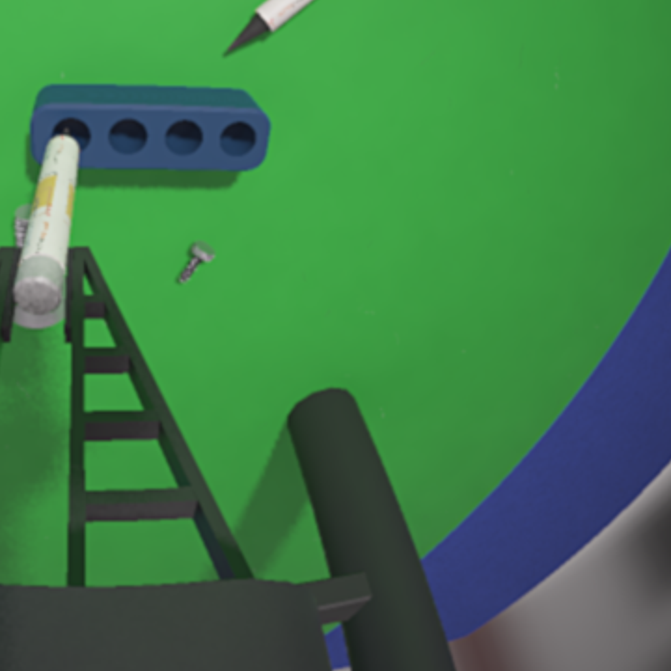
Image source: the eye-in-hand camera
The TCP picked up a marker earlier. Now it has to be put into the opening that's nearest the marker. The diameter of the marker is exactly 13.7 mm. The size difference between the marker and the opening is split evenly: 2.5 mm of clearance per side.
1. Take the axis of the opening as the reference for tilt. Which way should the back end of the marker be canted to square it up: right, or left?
It should be canted right.
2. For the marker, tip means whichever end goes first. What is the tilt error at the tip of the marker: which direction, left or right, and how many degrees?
Right, 2°
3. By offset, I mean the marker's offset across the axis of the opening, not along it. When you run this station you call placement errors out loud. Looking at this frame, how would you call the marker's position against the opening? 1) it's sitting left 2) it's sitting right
1
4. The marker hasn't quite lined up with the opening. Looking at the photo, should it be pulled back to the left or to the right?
It should be pulled back to the right.
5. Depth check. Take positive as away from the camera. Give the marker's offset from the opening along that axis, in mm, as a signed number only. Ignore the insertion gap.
-3.8
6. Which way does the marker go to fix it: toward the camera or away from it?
Away from the camera, 3.8 mm.
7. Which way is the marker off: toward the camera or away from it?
Toward the camera, 3.8 mm.
